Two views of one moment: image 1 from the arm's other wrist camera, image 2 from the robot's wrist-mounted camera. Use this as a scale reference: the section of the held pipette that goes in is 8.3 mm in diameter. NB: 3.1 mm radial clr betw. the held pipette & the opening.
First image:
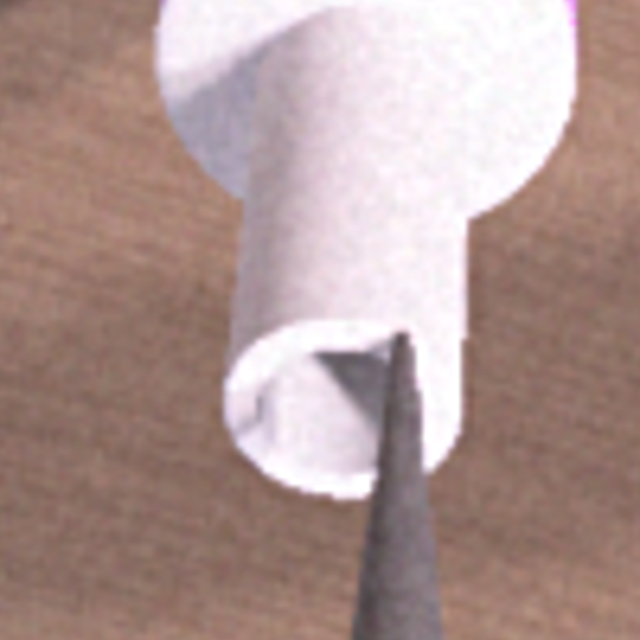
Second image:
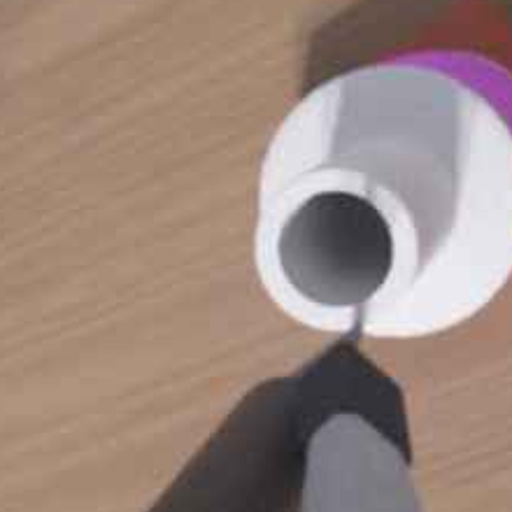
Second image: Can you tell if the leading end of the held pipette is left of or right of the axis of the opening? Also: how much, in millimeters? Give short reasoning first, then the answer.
Leading end at (357, 329), opening at (335, 249)
Gap along the axis ≈ 0.2 mm
Pushed straight in, it lands at (357, 329)
Its miss has a component of 22.9 px right
Scale that way ≈ 8.07 px/mm
Offset = 22.9 / 8.07 = 2.8 mm
Final answer: 2.8 mm right
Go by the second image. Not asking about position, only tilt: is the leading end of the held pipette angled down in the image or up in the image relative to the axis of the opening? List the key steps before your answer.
Leading end at (357, 329)
50 mm back along its center line: (276, 446)
If it were straight, that would be at (272, 428)
The difference has a component of 17.7 px down in the image
At about 10.21 px/mm, that's 17.7 / 10.21 = 1.7 mm
Its back end leans asin(1.7 / 50) = 2° that way, so its leading end points up in the image
Final answer: up
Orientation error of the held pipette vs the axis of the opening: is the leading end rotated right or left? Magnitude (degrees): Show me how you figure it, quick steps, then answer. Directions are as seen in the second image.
Leading end at (357, 329)
50 mm back along its center line: (276, 446)
If it were straight, that would be at (272, 428)
The difference has a component of 4.3 px right
At about 10.28 px/mm, that's 4.3 / 10.28 = 0.4 mm
Its back end leans asin(0.4 / 50) = 0° that way
Final answer: 0 degrees
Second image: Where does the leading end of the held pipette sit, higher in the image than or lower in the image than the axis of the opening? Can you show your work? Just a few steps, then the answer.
Leading end at (357, 329), opening at (335, 249)
Gap along the axis ≈ 0.2 mm
Pushed straight in, it lands at (357, 329)
Its miss has a component of 79.3 px down in the image
Scale that way ≈ 8.06 px/mm
Offset = 79.3 / 8.06 = 9.8 mm
Final answer: lower
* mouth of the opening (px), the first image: (341, 413)
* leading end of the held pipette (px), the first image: (403, 338)
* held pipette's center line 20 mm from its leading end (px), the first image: (400, 502)
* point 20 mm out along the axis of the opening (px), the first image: (329, 582)
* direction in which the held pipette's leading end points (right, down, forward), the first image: [0.00, -0.74, 0.67]
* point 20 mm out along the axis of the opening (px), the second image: (304, 275)
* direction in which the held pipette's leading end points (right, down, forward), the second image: [0.19, -0.19, 0.96]
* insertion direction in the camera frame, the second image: [0.20, -0.15, 0.97]
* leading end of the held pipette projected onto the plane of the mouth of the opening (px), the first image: (403, 336)
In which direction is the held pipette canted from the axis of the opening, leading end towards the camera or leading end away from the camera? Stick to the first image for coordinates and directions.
away
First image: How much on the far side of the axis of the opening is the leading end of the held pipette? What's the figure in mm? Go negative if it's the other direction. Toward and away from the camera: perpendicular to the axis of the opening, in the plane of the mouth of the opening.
-9.0
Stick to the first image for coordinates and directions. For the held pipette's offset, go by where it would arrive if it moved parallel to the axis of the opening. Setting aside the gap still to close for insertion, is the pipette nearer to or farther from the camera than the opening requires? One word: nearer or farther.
nearer
